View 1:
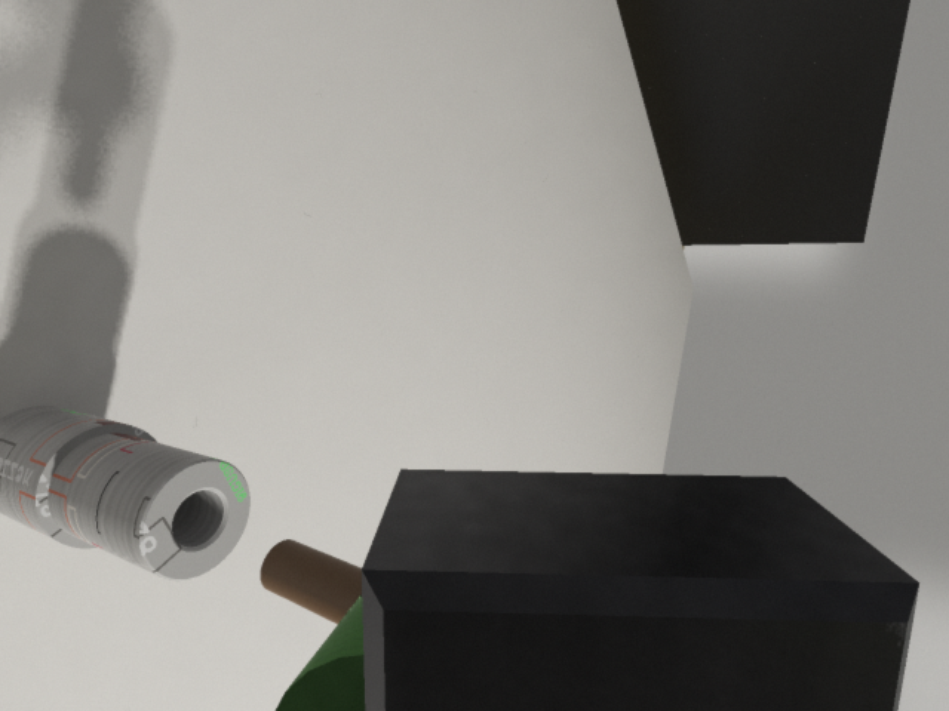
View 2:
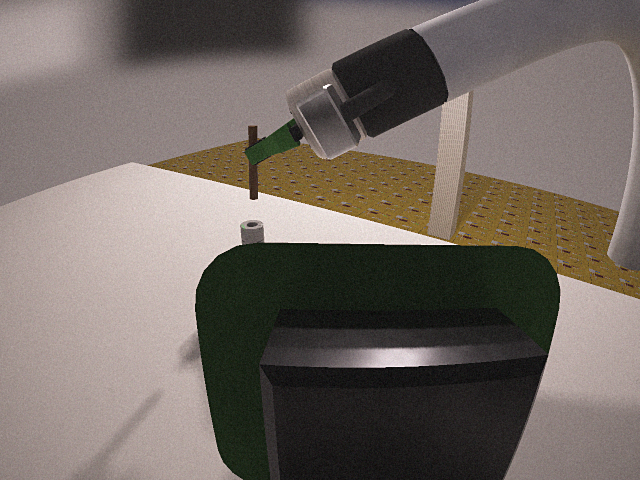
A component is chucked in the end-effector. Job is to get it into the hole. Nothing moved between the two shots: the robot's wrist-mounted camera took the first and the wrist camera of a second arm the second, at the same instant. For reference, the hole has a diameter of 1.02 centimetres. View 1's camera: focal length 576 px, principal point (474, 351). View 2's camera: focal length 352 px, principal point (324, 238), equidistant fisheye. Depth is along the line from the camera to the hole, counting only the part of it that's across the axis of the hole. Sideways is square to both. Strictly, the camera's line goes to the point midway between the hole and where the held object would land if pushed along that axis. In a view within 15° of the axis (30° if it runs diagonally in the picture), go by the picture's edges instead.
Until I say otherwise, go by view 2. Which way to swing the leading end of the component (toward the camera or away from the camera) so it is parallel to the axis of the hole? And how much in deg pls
Away, 1°
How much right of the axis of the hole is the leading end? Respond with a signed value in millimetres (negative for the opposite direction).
3.5
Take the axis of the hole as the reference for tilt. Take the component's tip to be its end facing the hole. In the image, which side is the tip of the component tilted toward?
Left
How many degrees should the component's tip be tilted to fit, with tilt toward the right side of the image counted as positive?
2°
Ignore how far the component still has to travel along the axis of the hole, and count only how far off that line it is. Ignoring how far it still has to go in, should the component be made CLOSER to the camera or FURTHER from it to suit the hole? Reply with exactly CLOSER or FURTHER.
FURTHER
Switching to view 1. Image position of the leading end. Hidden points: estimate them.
(281, 565)
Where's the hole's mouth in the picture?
(201, 519)
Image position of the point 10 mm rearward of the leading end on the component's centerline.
(328, 585)
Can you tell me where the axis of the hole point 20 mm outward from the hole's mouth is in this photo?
(277, 546)
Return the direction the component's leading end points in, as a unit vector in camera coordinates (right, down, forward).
[-0.85, -0.11, 0.52]
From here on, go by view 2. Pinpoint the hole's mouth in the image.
(251, 224)
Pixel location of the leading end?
(253, 198)
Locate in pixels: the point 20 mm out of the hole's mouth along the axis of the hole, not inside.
(250, 203)
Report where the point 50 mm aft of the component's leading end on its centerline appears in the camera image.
(252, 142)
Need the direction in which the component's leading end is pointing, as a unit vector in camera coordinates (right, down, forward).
[-0.04, 0.91, 0.41]
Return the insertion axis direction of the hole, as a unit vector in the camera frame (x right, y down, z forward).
[-0.02, 0.90, 0.44]
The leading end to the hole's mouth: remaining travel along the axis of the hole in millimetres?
25.3 mm
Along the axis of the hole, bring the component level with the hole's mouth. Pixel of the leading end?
(255, 224)
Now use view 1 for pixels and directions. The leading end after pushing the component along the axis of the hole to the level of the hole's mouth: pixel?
(181, 526)
